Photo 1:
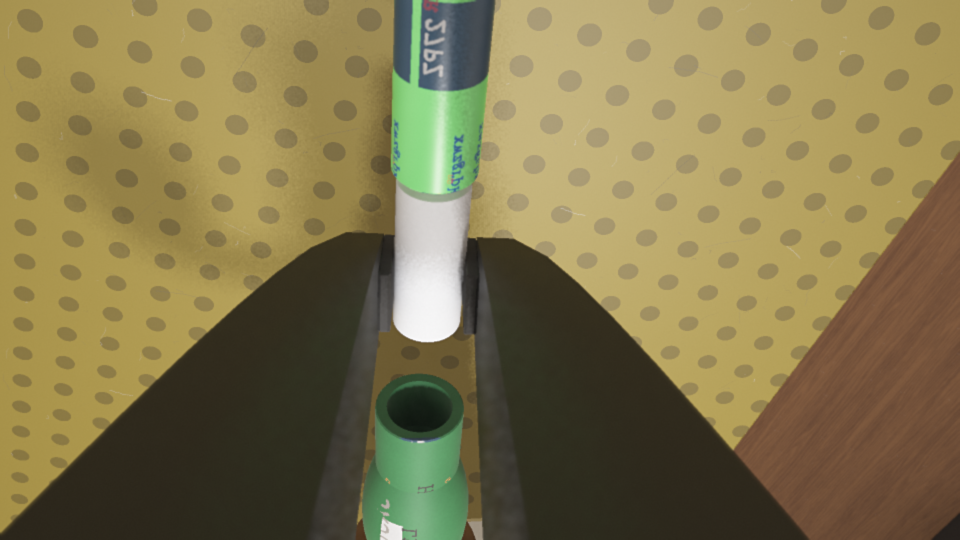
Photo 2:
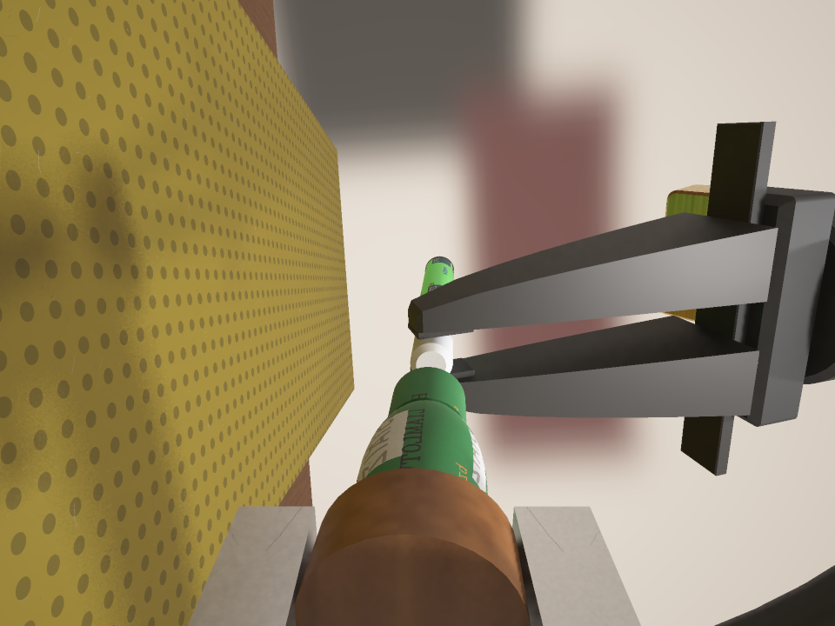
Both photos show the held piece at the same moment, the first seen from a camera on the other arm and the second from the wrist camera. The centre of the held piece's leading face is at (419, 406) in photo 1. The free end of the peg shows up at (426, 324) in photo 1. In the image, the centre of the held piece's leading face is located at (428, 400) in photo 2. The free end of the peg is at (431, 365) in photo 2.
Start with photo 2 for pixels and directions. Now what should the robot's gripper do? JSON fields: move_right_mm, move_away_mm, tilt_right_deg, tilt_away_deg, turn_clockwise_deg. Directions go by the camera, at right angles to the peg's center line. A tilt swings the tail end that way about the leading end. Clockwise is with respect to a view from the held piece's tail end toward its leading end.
{"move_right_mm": -0.2, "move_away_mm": 0.4, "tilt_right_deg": 0, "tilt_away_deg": 0, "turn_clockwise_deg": 0}
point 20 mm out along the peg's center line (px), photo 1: (422, 389)
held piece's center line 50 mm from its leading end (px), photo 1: (414, 531)
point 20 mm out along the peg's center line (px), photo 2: (428, 392)
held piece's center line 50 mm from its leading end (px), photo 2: (419, 521)
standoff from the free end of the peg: 25 mm
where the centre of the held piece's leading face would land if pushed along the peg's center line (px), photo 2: (431, 364)
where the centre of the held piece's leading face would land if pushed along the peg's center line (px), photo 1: (424, 325)
